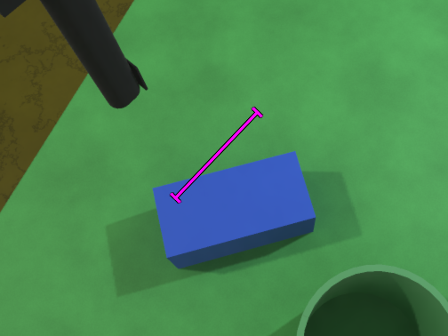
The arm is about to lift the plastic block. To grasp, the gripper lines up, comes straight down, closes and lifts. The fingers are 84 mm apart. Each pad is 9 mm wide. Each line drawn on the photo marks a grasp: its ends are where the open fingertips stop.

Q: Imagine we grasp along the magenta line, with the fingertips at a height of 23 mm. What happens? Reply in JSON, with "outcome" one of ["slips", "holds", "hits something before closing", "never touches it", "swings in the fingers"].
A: {"outcome": "hits something before closing"}
